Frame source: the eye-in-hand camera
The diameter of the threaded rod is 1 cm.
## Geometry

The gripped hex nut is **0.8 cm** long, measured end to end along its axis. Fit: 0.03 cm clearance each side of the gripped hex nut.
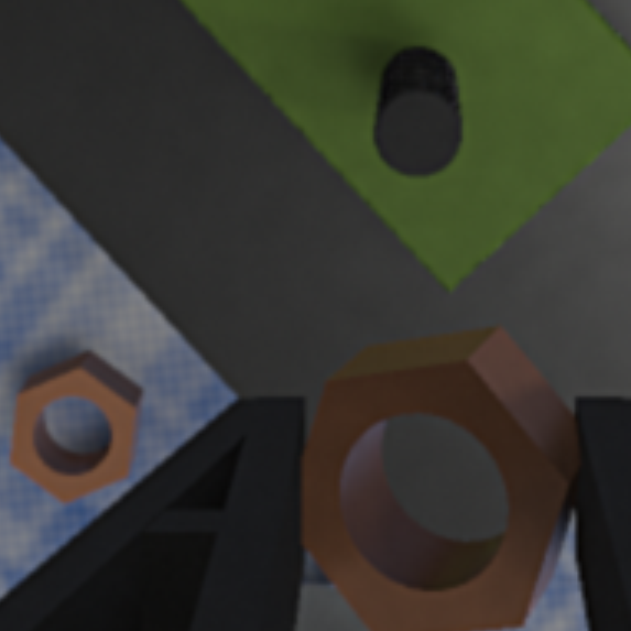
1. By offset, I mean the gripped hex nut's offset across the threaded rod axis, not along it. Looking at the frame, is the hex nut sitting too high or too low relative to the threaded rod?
Too low
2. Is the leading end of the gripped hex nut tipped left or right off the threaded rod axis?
Right
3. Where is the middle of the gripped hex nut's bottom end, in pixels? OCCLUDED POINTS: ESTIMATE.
[460, 457]
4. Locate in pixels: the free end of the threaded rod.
[418, 134]
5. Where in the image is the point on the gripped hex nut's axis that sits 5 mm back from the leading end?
[438, 483]
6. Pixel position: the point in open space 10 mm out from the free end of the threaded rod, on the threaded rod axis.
[418, 152]
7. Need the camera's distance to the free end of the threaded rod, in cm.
22.2 cm
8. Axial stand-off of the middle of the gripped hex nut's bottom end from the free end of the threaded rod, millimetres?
Can't tell exactly from nearly end-on: about 75 to 98 mm. A look from the side would settle it.
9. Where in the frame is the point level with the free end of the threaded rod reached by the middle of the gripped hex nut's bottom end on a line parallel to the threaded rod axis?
[444, 171]
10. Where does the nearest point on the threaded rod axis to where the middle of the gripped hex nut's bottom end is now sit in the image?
[415, 394]
